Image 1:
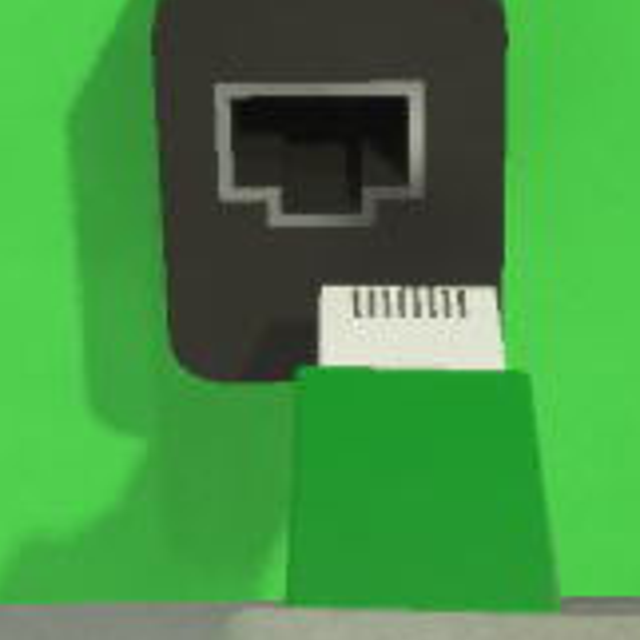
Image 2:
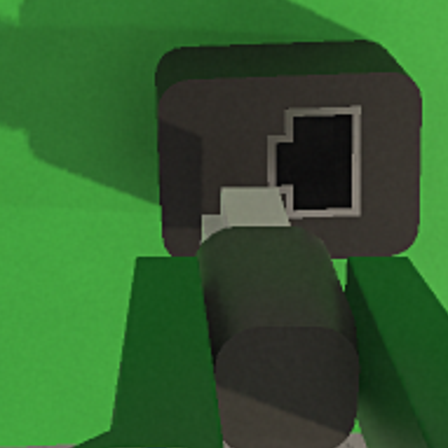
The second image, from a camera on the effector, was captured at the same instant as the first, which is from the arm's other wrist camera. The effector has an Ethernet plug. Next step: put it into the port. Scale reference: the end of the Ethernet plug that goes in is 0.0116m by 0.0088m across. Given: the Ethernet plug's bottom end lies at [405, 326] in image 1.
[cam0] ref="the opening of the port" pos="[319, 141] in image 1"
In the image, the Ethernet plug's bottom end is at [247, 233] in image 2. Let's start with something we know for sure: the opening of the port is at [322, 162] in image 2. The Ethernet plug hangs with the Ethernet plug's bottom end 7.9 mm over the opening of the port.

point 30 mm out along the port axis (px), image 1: [313, 399]
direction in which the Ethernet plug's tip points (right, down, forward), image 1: [-0.02, -0.43, 0.90]
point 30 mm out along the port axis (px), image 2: [367, 257]
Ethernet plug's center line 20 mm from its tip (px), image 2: [265, 308]
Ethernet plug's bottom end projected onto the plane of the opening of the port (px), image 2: [242, 209]
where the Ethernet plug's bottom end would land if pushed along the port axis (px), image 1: [403, 264]

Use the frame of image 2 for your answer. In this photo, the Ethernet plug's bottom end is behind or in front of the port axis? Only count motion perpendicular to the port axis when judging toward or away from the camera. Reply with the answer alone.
behind

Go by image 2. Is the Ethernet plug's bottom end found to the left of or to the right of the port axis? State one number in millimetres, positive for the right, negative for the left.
-11

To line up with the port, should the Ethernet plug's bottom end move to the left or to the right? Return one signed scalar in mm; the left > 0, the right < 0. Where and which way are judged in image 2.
-11

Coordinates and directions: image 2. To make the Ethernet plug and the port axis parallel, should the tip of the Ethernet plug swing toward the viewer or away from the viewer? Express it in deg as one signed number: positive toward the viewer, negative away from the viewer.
-1

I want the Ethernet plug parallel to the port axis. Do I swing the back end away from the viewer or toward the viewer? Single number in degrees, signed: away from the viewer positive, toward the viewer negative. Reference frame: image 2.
-1
